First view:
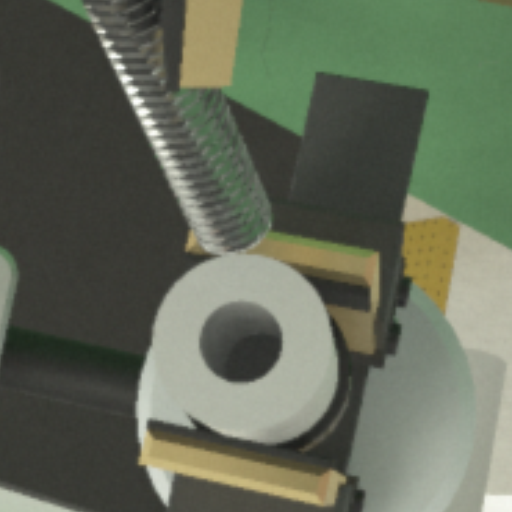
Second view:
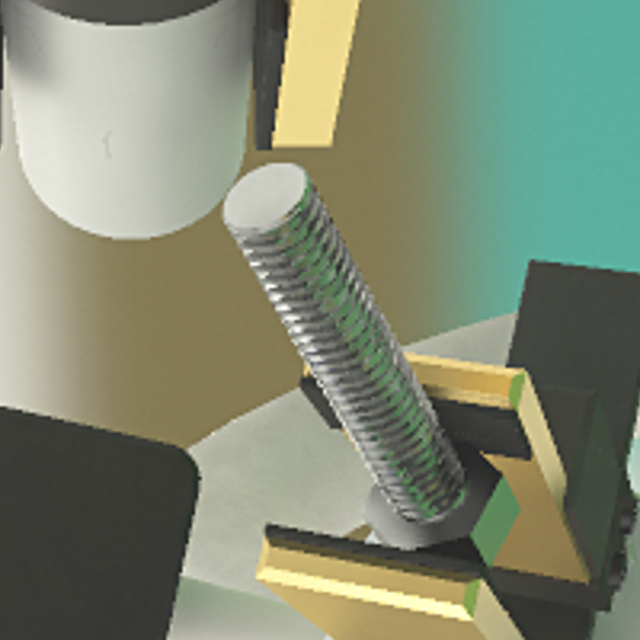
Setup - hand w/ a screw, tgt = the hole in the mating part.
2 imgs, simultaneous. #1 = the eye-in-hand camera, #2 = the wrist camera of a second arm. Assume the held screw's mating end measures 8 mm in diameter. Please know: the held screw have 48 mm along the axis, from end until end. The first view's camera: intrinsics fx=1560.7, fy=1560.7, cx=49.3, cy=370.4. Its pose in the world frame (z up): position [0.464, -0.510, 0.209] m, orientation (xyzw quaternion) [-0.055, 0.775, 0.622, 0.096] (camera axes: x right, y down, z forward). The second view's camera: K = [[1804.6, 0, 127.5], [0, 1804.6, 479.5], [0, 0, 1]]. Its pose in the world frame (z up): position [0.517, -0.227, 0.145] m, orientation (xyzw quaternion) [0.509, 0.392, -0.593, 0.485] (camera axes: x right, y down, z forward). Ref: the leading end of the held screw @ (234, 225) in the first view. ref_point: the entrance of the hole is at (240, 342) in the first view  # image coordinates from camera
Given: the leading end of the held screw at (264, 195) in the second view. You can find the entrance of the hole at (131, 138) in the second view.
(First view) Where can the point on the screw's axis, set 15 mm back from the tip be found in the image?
(187, 122)
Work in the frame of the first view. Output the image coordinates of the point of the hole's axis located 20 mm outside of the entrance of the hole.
(222, 316)
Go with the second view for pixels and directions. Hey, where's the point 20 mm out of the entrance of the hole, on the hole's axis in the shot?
(134, 257)
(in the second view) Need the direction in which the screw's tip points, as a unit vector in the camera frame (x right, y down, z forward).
[-0.44, -0.59, -0.68]
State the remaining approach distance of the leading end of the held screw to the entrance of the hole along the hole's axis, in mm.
4.5 mm
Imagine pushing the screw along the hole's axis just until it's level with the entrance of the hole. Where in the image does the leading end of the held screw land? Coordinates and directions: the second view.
(267, 166)
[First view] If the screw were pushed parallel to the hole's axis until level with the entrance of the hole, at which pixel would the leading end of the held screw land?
(238, 234)
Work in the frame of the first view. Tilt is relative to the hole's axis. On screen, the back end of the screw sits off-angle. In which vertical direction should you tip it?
Down
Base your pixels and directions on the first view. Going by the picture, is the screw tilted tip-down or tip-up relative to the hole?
tip-down
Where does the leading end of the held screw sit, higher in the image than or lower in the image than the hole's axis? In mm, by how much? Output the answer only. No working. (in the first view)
10.9 mm higher
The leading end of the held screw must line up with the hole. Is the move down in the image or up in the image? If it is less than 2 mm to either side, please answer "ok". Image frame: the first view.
down
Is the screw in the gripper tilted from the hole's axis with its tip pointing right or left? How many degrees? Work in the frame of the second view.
26° left
